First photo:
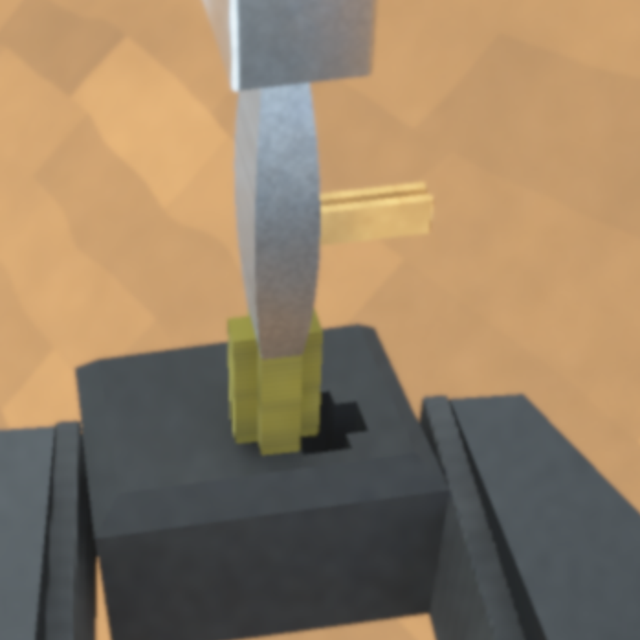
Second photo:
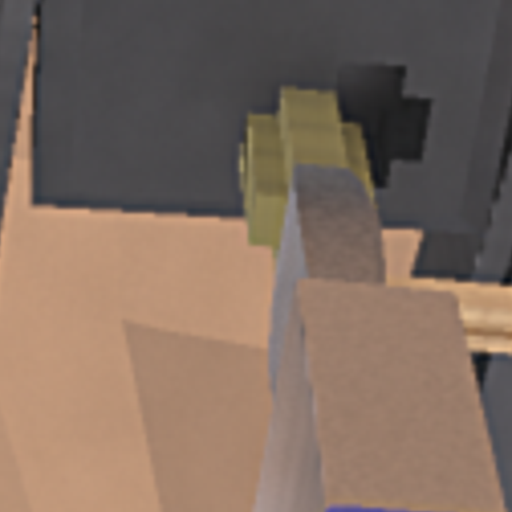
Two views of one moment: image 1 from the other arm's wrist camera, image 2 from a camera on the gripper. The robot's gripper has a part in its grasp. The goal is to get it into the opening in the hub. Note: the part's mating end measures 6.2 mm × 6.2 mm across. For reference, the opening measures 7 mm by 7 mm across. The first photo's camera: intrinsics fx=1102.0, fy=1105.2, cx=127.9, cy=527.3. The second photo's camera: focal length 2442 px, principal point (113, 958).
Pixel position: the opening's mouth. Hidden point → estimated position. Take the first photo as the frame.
(316, 422)
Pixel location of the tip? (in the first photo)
(273, 427)
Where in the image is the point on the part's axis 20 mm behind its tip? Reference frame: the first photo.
(275, 180)
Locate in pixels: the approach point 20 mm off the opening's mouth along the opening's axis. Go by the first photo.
(327, 177)
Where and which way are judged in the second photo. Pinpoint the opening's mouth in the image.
(363, 126)
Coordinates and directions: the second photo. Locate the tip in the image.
(299, 142)
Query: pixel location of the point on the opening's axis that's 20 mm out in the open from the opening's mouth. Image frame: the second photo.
(400, 317)
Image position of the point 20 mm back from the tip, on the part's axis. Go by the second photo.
(328, 335)
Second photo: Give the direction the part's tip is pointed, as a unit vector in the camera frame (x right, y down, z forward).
[-0.02, -0.70, 0.71]
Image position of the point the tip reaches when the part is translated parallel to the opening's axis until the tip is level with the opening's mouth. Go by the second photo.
(298, 135)
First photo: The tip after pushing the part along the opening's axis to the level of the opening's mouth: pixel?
(273, 434)
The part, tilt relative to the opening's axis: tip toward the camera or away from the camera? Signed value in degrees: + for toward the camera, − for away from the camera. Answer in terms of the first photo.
0
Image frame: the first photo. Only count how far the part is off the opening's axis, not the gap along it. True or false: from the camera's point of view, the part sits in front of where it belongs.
True
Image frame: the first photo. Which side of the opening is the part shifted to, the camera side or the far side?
The camera side, 2 mm.
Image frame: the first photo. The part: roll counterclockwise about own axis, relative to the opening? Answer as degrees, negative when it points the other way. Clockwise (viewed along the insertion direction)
-2
